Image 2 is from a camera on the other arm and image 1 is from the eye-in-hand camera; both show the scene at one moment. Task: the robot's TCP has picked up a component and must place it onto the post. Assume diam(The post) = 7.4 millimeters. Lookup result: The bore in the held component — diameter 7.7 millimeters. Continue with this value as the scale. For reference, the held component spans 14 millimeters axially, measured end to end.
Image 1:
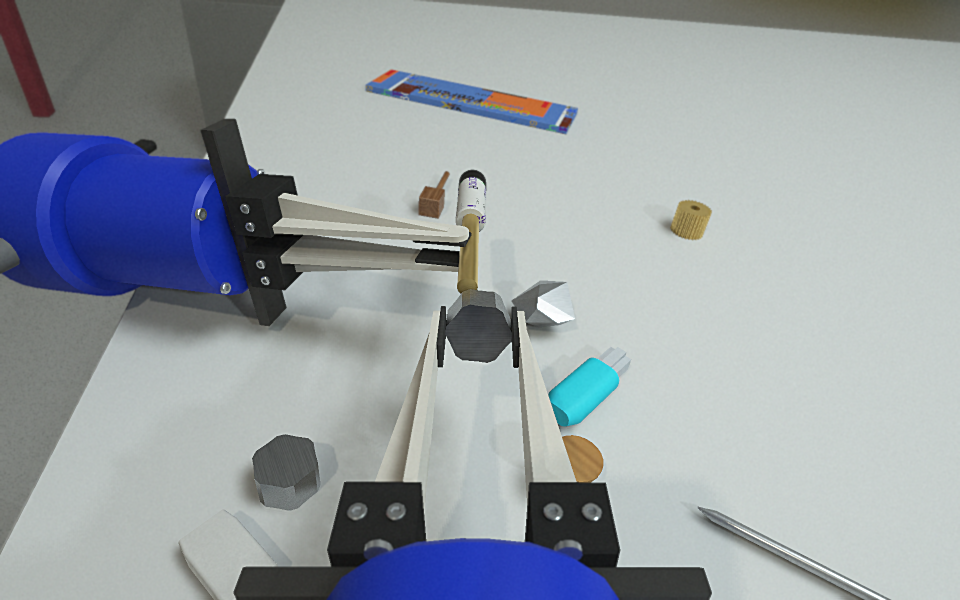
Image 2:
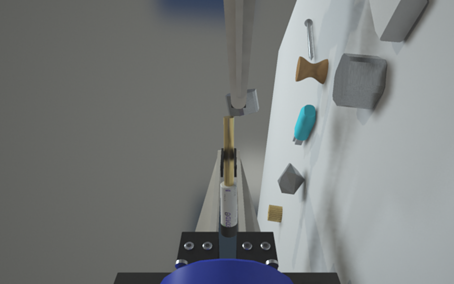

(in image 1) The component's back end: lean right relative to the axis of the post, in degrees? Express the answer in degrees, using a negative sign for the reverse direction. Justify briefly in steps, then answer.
Leading end at (478, 316)
10 mm back along its center line: (478, 328)
If it were straight, that would be at (478, 333)
The difference has a component of 0.4 px right
At about 2.89 px/mm, that's 0.4 / 2.89 = 0.1 mm
Its back end leans asin(0.1 / 10) = 1° that way, so its leading end points left
=> 1
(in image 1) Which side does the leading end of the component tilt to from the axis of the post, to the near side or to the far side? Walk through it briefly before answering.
If it were straight, the component would be seen about 36° from end-on
It's seen about 24° from end-on
Its back end leans 36 - 24 = 12° to the near side, so its leading end points to the far side
=> Far side
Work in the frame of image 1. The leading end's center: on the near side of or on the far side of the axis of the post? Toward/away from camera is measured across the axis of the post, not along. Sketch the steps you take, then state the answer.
Image 1: leading end at (478, 316), post at (467, 287)
Image 2: leading end at (244, 112), post at (228, 117)
Let g be the gap along the axis, d the offset away from image 1's camera, and s the offset to the right in image 1
s ≈ 4.3 mm
In image 1 it looks 10.5 mm out along the axis: 0.54 g + 0.84 d - 0.02 s = 10.5
In image 2 it looks 3.6 mm out along the axis: 0.97 g - 0.02 d + 0.25 s = 3.6
Solving: g = 2.8 mm, d = 10.8 mm
=> Far side
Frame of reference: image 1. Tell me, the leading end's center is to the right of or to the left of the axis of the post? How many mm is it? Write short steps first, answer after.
Leading end at (478, 316), post at (467, 287)
Gap along the axis ≈ 2.8 mm
Pushed straight on, it lands at (478, 312)
Its miss has a component of 12.0 px right
Scale that way ≈ 2.78 px/mm
Offset = 12.0 / 2.78 = 4.3 mm
=> 4.3 mm right
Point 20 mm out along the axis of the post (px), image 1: (465, 320)
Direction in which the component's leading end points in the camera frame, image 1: [-0.03, -0.37, 0.93]
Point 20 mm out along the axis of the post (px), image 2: (228, 88)
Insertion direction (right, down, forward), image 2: [0.00, 0.95, 0.31]
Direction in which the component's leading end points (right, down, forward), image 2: [0.19, 0.94, 0.28]
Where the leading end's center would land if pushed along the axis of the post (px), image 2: (244, 115)
